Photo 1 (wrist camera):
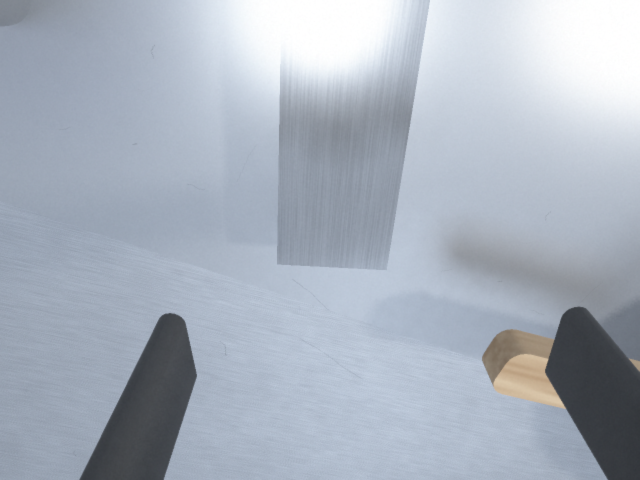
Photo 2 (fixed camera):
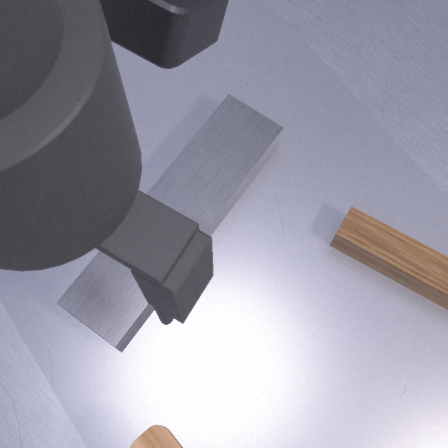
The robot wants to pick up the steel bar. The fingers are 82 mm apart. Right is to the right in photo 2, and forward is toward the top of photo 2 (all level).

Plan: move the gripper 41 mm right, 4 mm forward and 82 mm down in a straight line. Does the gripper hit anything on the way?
Yes
